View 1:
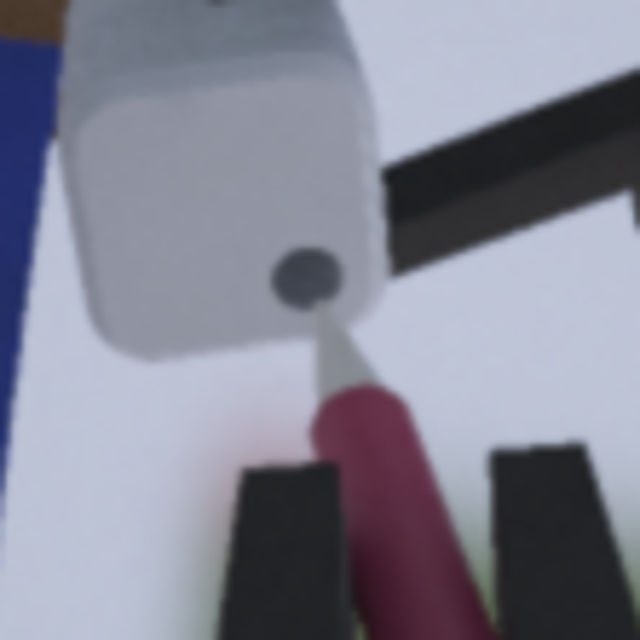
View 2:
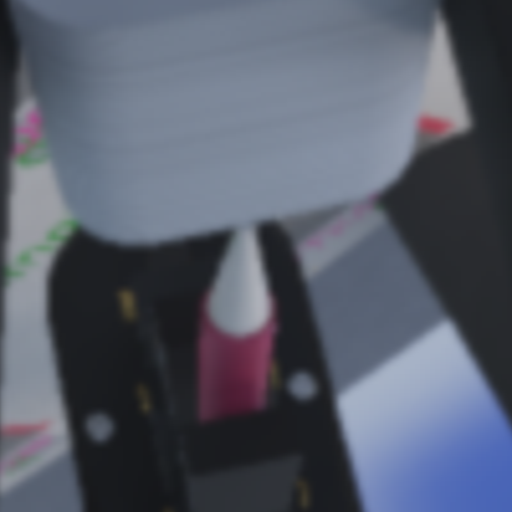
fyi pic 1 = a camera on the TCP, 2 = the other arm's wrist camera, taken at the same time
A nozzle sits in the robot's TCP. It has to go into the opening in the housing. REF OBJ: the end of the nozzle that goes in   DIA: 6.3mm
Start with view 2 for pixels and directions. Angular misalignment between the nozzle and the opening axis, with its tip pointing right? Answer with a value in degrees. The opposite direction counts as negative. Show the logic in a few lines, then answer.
Tip at [245, 225]
50 mm back along its center line: [230, 407]
If it were straight, that would be at [247, 389]
The difference has a component of 15.5 px left
At about 8.17 px/mm, that's 15.5 / 8.17 = 1.9 mm
Its rear end leans asin(1.9 / 50) = 2° that way, so its tip points right
Answer: 2
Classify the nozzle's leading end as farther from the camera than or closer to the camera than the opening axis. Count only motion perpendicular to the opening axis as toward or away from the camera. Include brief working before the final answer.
View 2: tip at [245, 225], opening at [316, 131]
View 1: tip at [321, 306], opening at [307, 279]
Let g be the gap along the axis, d the offset away from view 2's camera, and s the offset to the right in view 2
s ≈ -6.0 mm
In view 2 it looks 9.2 mm out along the axis: 0.47 g - 0.88 d - 0.05 s = 9.2
In view 1 it looks 2.4 mm out along the axis: 0.49 g + 0.15 d + 0.86 s = 2.4
Solving: g = 15.9 mm, d = -1.6 mm
Answer: closer
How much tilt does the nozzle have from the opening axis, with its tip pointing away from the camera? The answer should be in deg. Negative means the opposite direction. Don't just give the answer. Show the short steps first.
Tip at [245, 225]
50 mm back along its center line: [230, 407]
If it were straight, that would be at [247, 389]
The difference has a component of 19.3 px closer to the camera
At about 7.58 px/mm, that's 19.3 / 7.58 = 2.5 mm
Its rear end leans asin(2.5 / 50) = 3° that way, so its tip points farther from the camera
Answer: 3
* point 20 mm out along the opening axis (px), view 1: [333, 396]
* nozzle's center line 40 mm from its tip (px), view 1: [416, 596]
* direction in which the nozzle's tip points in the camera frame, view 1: [-0.19, -0.50, 0.85]
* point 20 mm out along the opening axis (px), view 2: [308, 229]
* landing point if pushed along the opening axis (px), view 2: [244, 147]
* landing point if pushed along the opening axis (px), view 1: [301, 220]
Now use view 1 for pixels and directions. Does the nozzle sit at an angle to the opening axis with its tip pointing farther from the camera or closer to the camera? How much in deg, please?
farther, 3°
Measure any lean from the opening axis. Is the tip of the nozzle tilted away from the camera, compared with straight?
Yes
